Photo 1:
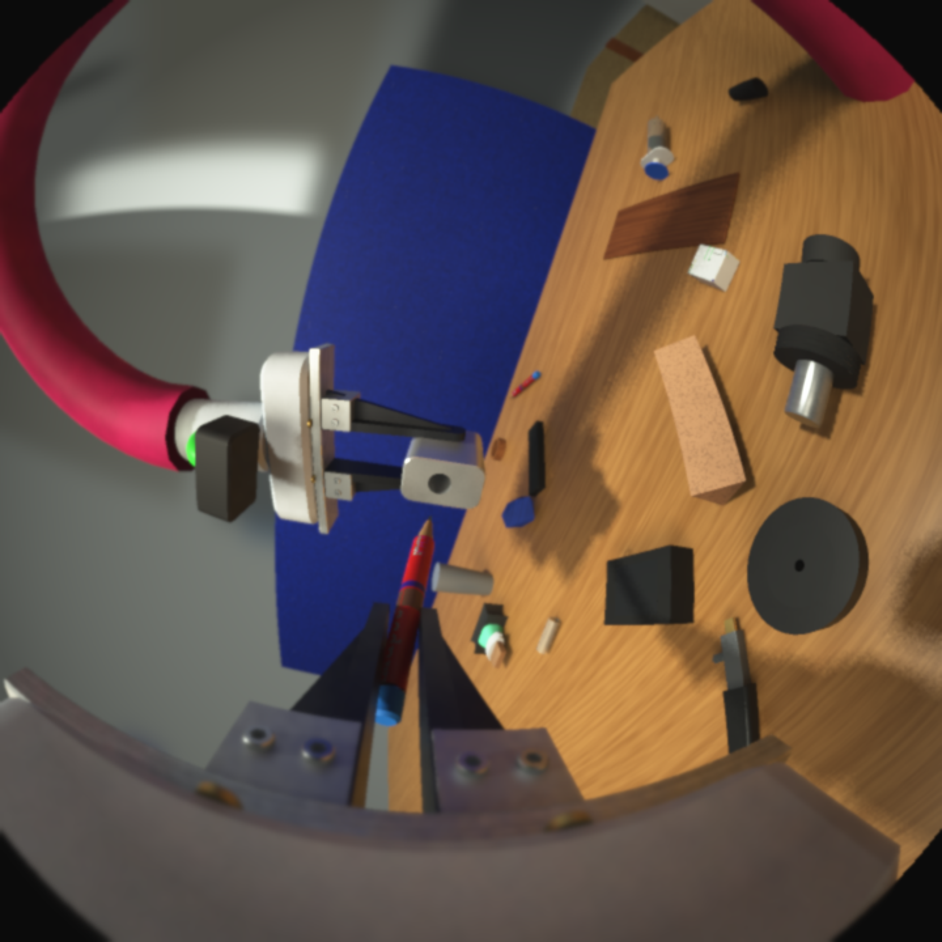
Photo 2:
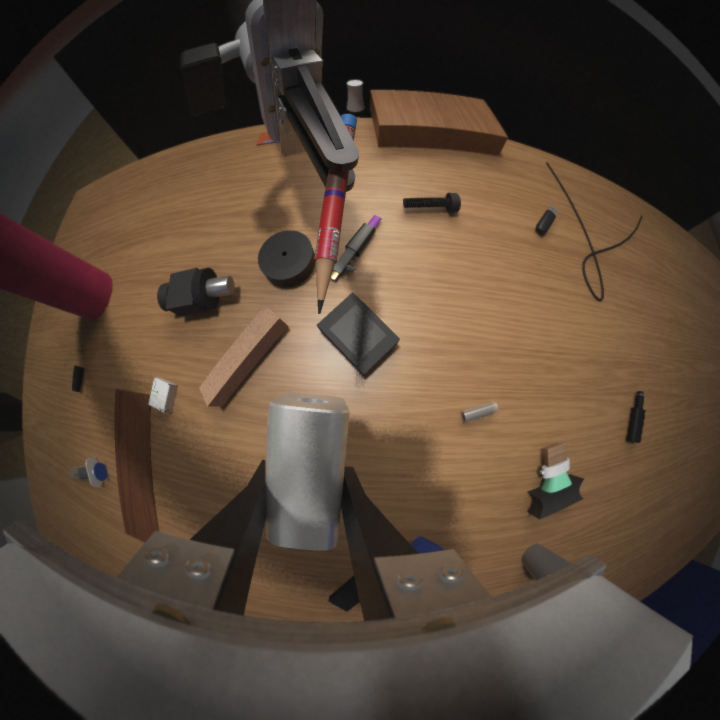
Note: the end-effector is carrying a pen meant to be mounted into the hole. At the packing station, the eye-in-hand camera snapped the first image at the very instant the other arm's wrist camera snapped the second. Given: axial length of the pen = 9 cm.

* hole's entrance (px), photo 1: [439, 483]
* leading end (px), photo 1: [430, 516]
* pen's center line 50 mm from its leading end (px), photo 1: [409, 603]
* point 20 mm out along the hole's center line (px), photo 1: [437, 505]
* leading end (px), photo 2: [319, 314]
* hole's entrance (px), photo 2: [311, 400]
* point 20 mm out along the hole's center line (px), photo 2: [317, 342]
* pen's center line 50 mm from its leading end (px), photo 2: [336, 186]
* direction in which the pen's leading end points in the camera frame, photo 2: [-0.09, 1.00, 0.02]
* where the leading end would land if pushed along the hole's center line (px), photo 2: [310, 401]
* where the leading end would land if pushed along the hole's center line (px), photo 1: [435, 482]
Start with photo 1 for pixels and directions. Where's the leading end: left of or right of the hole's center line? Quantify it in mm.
left, 2.3 mm
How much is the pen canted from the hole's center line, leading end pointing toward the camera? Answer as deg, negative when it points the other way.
0
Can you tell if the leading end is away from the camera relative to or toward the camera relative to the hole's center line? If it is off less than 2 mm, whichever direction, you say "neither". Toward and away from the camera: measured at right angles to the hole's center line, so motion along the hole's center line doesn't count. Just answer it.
neither
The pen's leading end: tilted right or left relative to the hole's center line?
right
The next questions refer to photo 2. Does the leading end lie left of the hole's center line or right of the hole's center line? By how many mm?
left, 0.4 mm
